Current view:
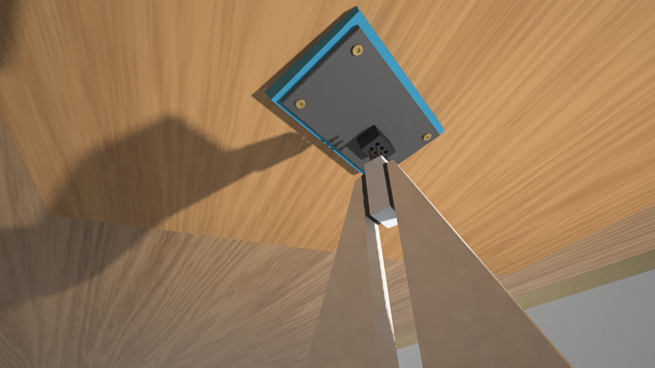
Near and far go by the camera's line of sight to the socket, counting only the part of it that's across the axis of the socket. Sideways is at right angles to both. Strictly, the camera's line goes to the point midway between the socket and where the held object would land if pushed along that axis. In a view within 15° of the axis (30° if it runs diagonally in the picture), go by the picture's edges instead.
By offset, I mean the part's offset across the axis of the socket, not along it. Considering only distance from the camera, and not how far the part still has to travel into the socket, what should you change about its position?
Move it farther from the camera
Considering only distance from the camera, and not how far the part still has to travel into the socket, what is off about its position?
It is too close to the camera
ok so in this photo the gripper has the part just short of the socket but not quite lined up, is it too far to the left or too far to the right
too far to the left
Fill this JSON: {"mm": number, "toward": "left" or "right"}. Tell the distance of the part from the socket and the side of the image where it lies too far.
{"mm": 1, "toward": "left"}
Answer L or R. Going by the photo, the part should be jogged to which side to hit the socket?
R
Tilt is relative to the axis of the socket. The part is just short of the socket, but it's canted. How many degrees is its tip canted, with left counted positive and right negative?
-11°
